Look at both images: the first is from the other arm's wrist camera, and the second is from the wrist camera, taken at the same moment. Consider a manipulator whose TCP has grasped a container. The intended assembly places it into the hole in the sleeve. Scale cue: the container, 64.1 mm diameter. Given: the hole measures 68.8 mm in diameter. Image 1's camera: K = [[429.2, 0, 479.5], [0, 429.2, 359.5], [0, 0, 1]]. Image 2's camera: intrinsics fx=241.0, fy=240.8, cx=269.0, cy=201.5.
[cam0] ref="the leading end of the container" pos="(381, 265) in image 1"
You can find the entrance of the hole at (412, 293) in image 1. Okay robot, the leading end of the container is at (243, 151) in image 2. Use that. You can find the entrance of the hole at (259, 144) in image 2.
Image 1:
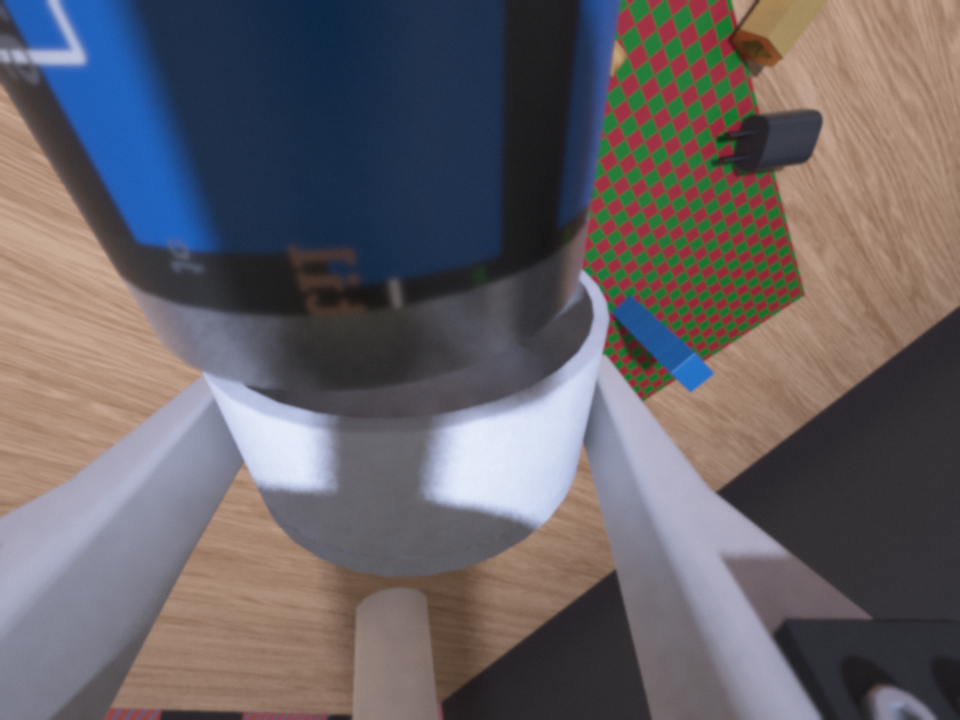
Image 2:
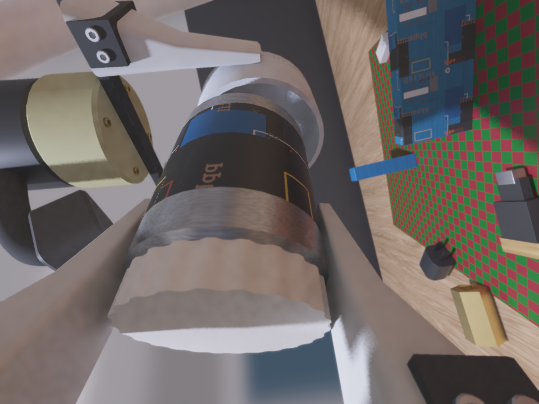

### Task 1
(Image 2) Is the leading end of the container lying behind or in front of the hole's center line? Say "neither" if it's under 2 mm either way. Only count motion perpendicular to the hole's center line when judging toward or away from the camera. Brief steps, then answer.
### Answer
Image 2: leading end at (243, 151), hole at (259, 144)
Image 1: leading end at (381, 265), hole at (412, 293)
Let g be the gap along the axis, d the offset away from image 2's camera, and s the offset to the right in image 2
s ≈ -8.5 mm
In image 2 it looks 2.9 mm out along the axis: 0.59 g + 0.81 d + 0.04 s = 2.9
In image 1 it looks 4.9 mm out along the axis: 0.89 g - 0.1 d + 0.45 s = 4.9
Solving: g = 9.5 mm, d = -2.9 mm
So: In front
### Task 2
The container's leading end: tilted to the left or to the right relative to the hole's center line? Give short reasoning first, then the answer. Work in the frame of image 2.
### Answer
Leading end at (243, 151)
50 mm back along its center line: (235, 226)
If it were straight, that would be at (243, 228)
The difference has a component of 7.1 px to the left
At about 2.53 px/mm, that's 7.1 / 2.53 = 2.8 mm
Its back end leans asin(2.8 / 50) = 3° that way, so its leading end points to the right
So: Right
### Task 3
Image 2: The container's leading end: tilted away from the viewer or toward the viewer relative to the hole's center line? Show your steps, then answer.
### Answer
If it were straight, the container would be seen about 37° from end-on
It's seen about 36° from end-on
Its back end leans 37 - 36 = 1° toward the viewer, so its leading end points away from the viewer
So: Away
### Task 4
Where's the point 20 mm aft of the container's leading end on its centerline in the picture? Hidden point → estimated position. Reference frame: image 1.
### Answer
(356, 130)
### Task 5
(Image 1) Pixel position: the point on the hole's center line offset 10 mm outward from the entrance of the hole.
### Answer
(407, 243)
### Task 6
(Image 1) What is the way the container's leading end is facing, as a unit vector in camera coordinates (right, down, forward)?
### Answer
[0.02, 0.77, 0.64]
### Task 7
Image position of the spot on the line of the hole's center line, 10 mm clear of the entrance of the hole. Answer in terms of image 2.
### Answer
(259, 156)
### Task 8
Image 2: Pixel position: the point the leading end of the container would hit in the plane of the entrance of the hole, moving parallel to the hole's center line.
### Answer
(243, 141)
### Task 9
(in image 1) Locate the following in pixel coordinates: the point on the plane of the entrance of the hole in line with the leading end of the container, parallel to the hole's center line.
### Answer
(387, 315)
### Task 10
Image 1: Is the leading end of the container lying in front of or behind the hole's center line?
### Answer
In front
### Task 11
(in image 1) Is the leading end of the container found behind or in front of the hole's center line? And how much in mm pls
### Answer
In front, 7.5 mm
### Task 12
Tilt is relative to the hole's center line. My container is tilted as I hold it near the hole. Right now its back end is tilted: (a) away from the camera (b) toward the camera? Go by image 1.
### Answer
b
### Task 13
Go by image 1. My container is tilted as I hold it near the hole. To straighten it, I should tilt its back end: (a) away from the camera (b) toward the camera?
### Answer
a
